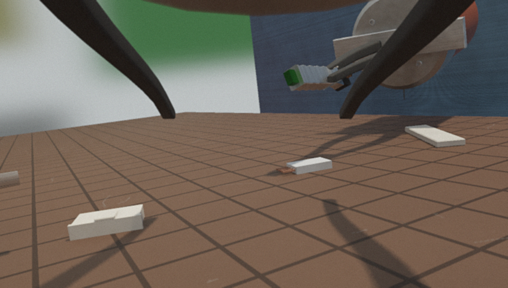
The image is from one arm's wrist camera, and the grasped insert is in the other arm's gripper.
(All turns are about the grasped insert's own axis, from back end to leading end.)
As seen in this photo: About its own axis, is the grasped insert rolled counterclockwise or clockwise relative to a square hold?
Counterclockwise
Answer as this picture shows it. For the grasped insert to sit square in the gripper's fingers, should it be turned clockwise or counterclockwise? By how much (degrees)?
22° clockwise
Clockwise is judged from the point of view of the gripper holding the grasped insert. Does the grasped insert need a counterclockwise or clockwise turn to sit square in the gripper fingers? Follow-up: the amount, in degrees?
22° counterclockwise
